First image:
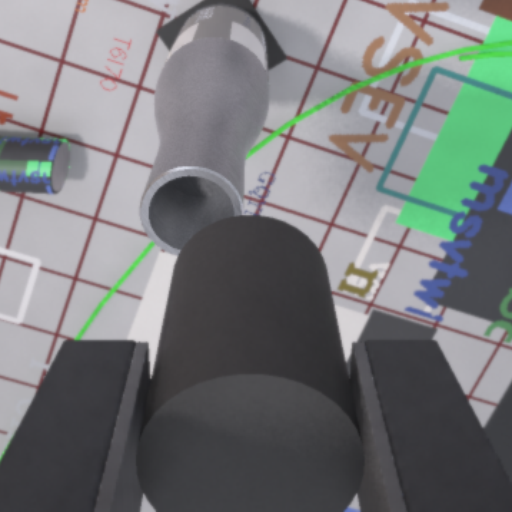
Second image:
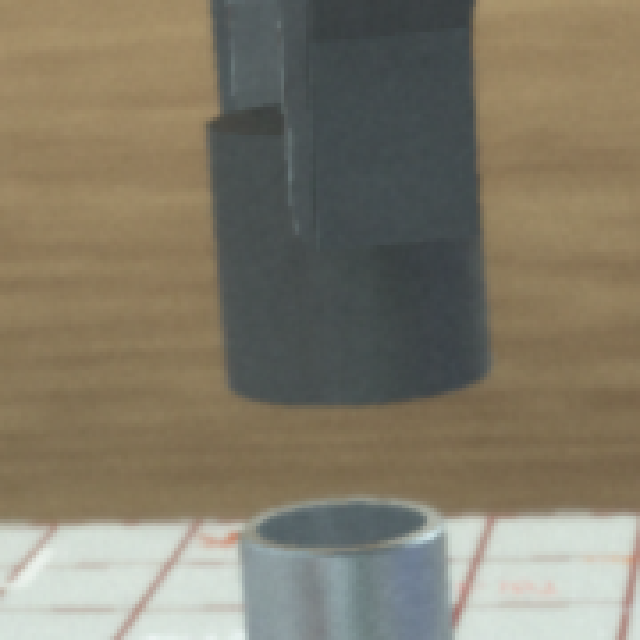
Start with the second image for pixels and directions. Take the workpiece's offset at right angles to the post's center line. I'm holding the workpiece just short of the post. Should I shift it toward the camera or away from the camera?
I should shift it away from the camera.

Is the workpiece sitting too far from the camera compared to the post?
No

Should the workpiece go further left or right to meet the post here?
left
